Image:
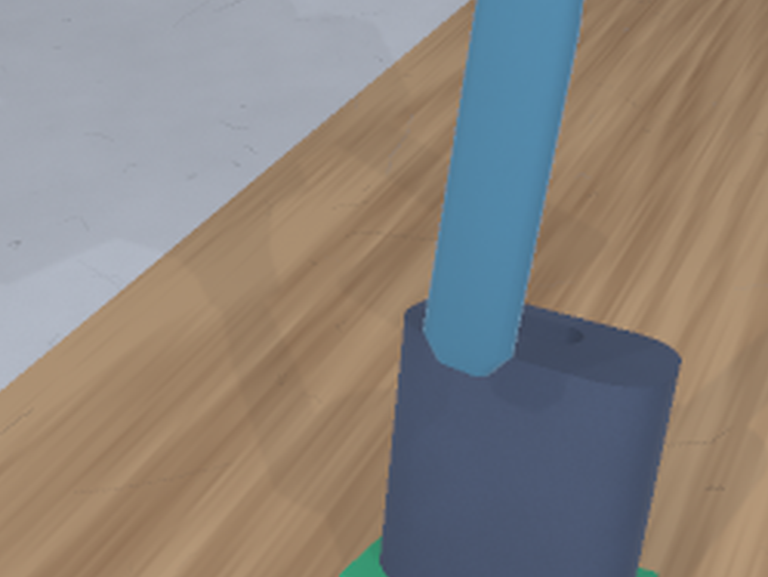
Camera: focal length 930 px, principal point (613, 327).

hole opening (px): (534, 327)
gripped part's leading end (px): (463, 365)
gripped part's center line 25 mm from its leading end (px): (492, 210)
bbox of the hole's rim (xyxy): [484, 311, 584, 344]
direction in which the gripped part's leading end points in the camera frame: [-0.22, 0.89, 0.39]
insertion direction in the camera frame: [-0.17, 0.93, 0.33]
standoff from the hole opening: 2.9 mm
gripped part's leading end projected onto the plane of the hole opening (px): (461, 382)

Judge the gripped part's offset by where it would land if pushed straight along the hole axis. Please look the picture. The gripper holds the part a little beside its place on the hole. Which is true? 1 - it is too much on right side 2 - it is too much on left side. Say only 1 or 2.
2

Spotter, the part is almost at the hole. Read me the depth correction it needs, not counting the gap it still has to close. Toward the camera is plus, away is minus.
-29.1 mm

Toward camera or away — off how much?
29.1 mm toward the camera.

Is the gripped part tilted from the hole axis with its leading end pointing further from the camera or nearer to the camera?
further

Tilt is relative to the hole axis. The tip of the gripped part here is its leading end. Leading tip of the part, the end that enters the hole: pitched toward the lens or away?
Away

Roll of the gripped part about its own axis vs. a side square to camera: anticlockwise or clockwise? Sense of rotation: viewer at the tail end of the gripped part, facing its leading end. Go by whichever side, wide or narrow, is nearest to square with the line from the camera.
clockwise

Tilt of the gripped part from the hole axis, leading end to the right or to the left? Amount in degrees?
3.0 deg left
